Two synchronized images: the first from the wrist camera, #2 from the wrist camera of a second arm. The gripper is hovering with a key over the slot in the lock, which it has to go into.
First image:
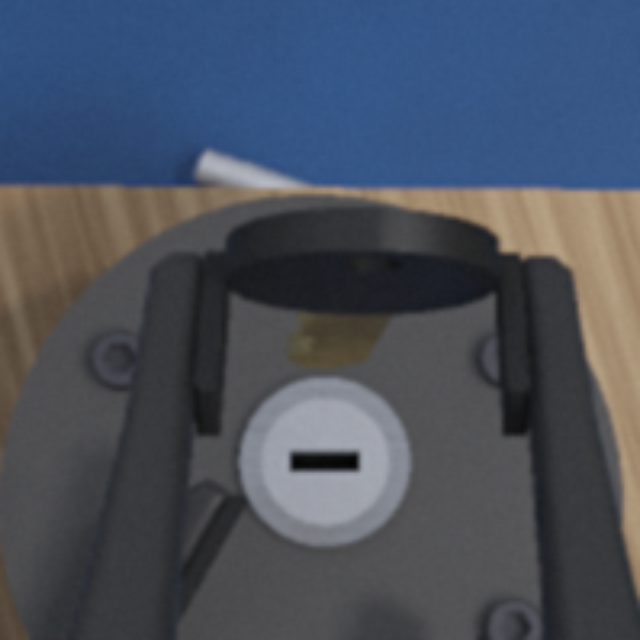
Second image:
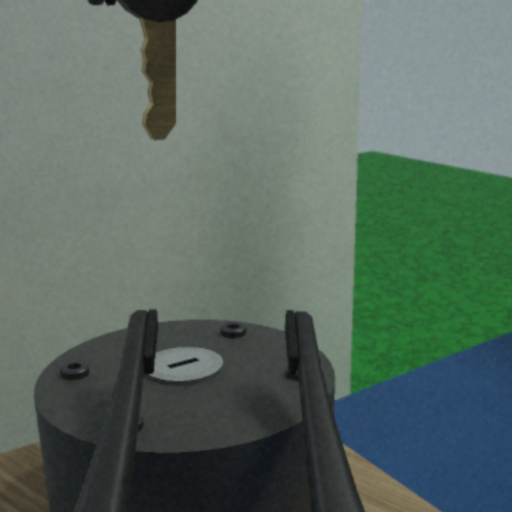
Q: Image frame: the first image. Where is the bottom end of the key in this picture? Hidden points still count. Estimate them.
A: (318, 356)
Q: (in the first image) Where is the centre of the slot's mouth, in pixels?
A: (325, 461)
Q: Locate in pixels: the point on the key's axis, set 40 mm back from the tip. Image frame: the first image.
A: (378, 231)
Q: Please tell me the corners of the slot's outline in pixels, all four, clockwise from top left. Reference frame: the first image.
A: (289, 451), (360, 451), (360, 471), (289, 471)
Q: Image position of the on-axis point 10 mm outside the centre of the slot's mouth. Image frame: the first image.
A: (329, 445)
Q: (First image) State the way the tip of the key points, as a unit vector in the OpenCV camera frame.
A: [-0.18, 0.23, 0.96]
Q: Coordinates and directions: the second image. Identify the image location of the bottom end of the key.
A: (157, 139)
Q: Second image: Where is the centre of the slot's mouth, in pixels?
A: (183, 363)
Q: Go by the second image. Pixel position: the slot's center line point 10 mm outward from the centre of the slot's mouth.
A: (180, 321)
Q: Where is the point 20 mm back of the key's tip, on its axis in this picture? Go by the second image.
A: (156, 31)
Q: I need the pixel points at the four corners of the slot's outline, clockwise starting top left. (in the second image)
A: (166, 365), (195, 357), (200, 360), (170, 368)
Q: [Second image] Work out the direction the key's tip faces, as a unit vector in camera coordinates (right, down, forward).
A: [-0.04, 0.94, 0.34]
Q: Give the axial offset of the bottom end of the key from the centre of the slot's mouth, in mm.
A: 48.8 mm
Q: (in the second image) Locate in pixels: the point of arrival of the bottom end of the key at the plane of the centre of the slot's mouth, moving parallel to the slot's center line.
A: (171, 364)
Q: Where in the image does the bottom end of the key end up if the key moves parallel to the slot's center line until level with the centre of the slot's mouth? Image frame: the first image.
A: (302, 451)
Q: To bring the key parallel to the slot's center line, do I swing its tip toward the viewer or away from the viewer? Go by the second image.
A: Away
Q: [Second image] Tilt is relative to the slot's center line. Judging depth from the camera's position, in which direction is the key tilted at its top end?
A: Away from the camera's position
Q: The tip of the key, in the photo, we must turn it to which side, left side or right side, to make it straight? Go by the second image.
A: right
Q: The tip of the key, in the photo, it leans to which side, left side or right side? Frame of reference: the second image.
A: left
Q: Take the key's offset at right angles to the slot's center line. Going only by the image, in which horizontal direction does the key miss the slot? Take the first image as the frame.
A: Leftward
